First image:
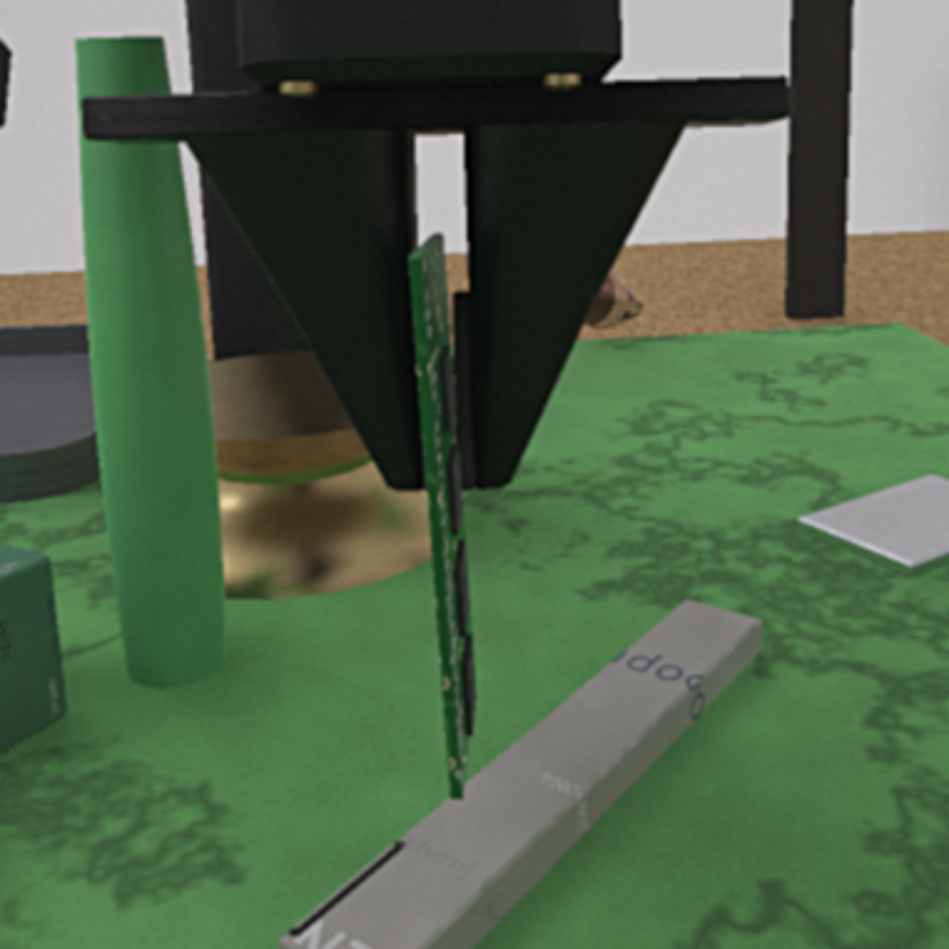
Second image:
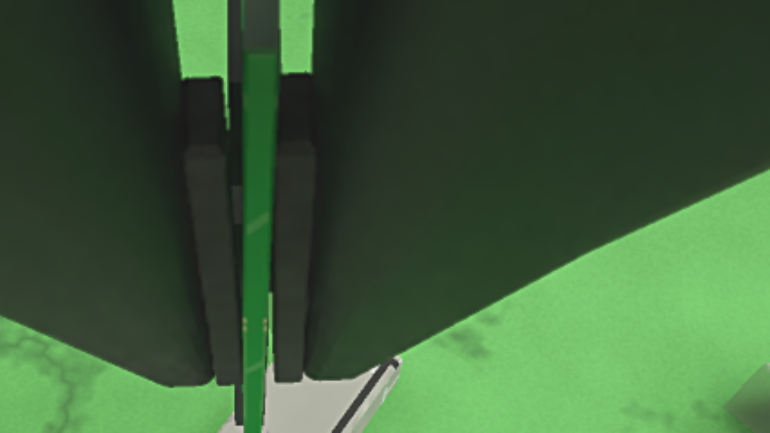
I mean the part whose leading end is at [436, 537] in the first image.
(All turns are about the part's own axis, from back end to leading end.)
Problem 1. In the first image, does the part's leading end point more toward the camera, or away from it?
Toward
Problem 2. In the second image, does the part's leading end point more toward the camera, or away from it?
Away
